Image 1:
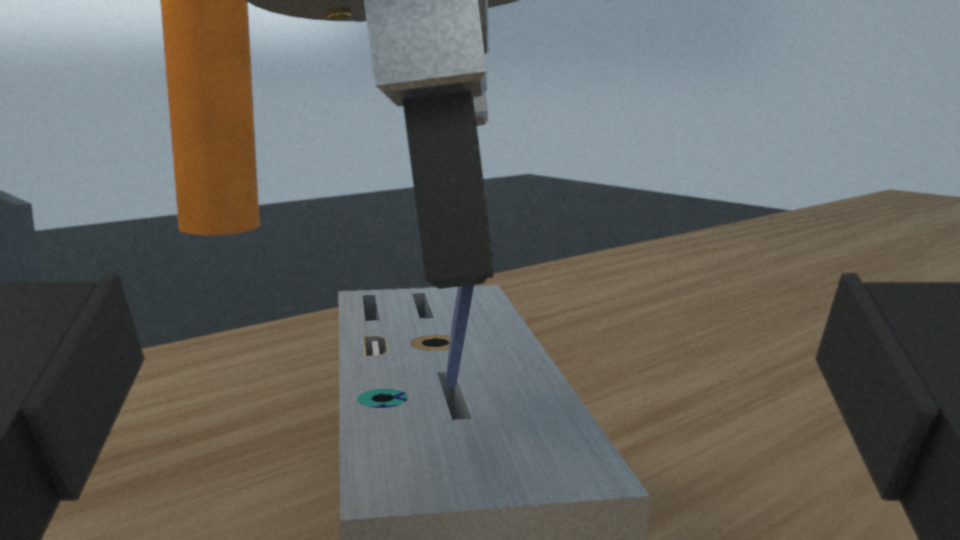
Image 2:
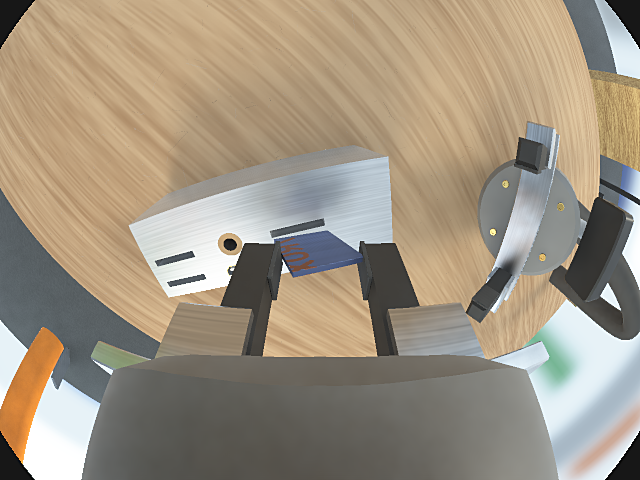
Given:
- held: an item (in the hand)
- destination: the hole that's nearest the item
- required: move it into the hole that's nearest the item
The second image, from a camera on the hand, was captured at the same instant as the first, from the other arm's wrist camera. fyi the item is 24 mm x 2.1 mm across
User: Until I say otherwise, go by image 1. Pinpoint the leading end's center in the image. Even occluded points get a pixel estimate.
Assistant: (453,354)
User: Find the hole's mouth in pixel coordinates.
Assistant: (453,394)
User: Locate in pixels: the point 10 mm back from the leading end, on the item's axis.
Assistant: (461,311)
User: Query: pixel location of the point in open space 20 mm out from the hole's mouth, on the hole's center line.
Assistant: (452,300)
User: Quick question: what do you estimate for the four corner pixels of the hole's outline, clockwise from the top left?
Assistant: (437,372), (454,371), (471,418), (452,419)
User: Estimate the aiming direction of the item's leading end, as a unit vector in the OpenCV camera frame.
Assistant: [-0.16, 0.89, 0.42]
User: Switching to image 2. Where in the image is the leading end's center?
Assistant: (301,236)
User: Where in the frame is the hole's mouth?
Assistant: (297,228)
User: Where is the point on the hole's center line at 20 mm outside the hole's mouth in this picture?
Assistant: (301,250)
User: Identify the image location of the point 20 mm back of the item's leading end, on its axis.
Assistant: (317,253)
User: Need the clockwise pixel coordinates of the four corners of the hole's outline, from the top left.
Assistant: (269,231), (323,218), (325,225), (271,238)
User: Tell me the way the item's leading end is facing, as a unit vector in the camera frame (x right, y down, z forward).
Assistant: [-0.35, -0.30, 0.89]
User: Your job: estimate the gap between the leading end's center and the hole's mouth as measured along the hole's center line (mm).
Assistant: 9 mm
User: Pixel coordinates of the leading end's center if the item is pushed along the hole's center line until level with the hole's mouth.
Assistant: (299,227)
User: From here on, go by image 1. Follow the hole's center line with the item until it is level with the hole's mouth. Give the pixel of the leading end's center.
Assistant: (453,396)
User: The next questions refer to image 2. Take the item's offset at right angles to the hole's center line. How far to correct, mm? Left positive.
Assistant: 1 mm
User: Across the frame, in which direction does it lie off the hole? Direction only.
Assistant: right
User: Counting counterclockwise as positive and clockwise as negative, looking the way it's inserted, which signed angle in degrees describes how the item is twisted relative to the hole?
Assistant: -9°
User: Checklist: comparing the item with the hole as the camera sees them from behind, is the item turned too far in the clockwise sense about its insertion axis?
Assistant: Yes
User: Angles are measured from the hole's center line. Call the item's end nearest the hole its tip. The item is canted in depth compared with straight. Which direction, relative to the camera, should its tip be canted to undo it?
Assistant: Toward the camera
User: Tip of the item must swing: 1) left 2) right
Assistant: 2
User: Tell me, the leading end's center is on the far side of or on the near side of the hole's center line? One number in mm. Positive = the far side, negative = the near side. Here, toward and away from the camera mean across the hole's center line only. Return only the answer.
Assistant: 0
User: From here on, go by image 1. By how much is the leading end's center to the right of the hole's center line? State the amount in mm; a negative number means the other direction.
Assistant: 0
